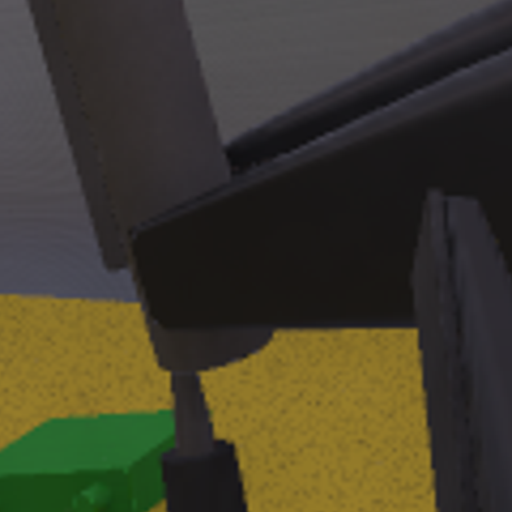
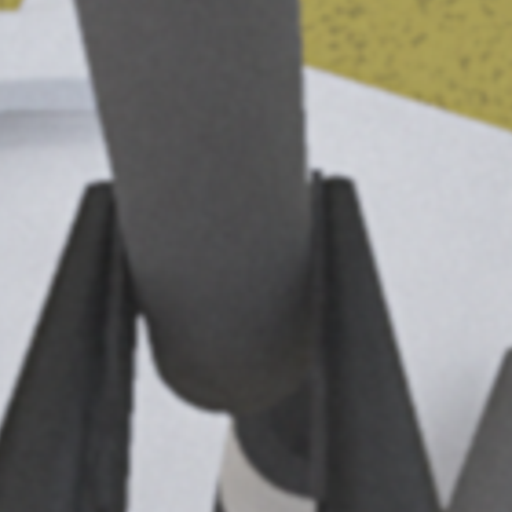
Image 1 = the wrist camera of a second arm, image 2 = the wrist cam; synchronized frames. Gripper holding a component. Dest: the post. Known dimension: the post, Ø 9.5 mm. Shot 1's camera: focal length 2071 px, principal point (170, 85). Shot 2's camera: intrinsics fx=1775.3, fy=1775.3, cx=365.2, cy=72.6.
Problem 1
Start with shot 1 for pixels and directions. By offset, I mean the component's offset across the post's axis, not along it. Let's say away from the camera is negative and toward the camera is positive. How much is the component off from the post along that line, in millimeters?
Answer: +10.0 mm
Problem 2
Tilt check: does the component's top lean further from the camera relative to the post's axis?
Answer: No
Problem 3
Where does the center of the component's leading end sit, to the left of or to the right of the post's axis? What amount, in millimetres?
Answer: Right, 3.9 mm
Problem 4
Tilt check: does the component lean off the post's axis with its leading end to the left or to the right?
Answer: Right
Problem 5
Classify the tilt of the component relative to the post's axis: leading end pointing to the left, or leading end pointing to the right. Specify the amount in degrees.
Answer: Right, 6 deg
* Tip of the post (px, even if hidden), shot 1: (182, 361)
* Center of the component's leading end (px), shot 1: (216, 349)
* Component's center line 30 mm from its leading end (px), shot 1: (140, 82)
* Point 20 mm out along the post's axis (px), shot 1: (152, 184)
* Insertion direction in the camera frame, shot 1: [0.17, 0.98, 0.06]
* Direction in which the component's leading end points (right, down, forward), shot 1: [0.26, 0.95, 0.18]
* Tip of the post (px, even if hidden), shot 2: (354, 302)
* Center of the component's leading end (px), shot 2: (233, 339)
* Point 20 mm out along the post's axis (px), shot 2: (389, 190)
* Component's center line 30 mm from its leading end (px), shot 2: (204, 119)
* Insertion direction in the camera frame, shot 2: [-0.13, 0.50, 0.86]
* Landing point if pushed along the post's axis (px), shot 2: (231, 352)
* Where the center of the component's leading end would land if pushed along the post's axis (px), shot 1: (220, 373)
